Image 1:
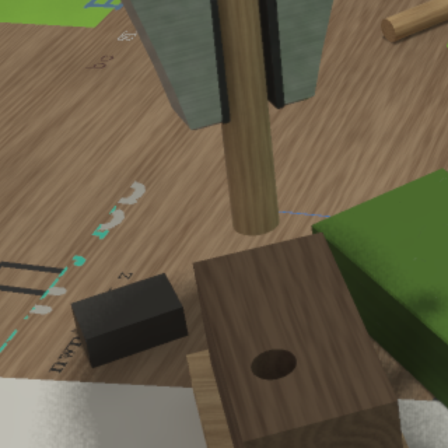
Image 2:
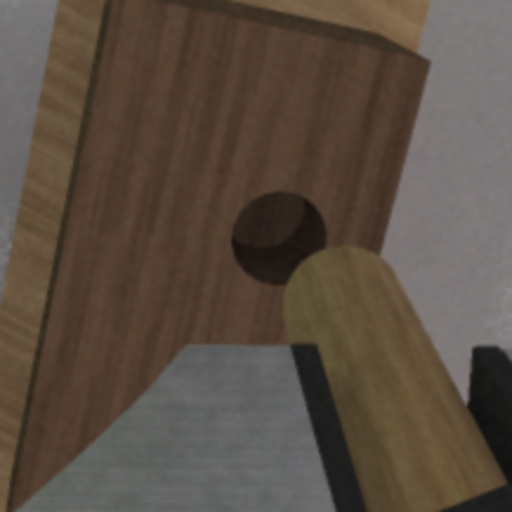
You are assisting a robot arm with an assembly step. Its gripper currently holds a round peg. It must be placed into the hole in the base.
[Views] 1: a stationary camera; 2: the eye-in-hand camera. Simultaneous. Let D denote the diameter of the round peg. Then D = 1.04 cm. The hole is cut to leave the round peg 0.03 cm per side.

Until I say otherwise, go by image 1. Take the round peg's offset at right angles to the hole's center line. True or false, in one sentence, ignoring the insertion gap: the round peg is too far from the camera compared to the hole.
False, it is not too far from the camera.
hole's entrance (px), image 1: (273, 364)
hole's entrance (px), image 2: (279, 238)
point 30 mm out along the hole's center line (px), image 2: (316, 309)
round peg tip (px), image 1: (256, 222)
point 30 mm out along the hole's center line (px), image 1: (257, 260)
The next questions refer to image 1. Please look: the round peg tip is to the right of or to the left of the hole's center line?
right
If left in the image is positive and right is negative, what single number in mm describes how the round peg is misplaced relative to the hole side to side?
-0.9 mm
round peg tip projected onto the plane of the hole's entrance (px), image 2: (283, 204)
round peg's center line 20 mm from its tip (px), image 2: (372, 381)
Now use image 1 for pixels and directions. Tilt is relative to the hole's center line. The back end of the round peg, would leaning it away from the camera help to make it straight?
No
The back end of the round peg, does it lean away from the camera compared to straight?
Yes
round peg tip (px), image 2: (343, 304)
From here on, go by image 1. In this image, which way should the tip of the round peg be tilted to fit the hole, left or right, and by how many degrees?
Right, 2 degrees
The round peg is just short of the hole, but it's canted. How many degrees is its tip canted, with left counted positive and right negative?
+2°
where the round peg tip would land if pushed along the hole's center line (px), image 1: (279, 374)
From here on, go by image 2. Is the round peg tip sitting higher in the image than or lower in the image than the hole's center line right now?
higher
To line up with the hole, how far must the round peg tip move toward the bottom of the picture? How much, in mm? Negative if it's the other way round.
4.0
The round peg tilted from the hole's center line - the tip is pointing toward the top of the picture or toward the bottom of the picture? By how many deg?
1° up
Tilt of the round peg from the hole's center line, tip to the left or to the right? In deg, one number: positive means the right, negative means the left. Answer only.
3
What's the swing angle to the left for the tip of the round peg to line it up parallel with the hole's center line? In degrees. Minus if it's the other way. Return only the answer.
3
